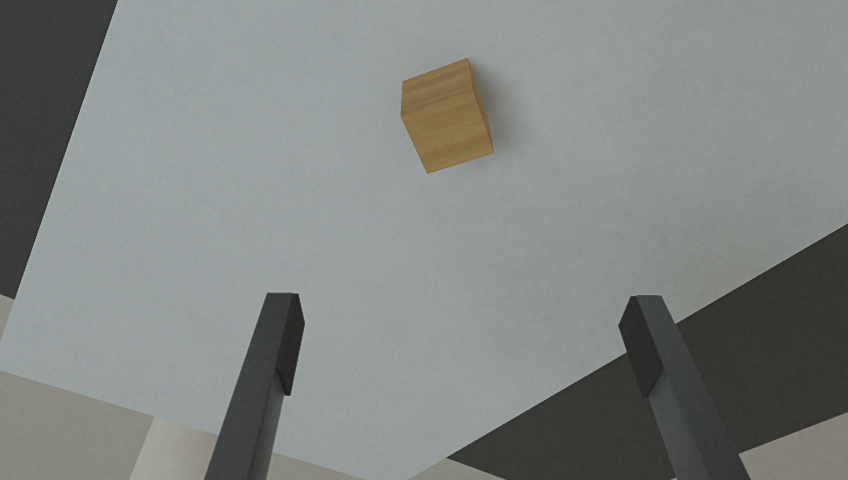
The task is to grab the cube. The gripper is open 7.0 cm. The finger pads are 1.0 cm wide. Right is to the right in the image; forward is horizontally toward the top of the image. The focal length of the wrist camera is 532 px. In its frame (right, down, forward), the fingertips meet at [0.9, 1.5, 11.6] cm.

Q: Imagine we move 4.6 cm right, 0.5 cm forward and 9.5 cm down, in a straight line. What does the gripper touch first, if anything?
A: The cube

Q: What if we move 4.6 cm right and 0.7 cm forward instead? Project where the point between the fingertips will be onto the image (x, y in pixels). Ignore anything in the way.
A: [686, 288]

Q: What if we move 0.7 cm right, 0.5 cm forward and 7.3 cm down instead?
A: [473, 117]

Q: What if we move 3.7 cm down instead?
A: [455, 202]

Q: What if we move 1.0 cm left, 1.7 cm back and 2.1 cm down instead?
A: [419, 290]
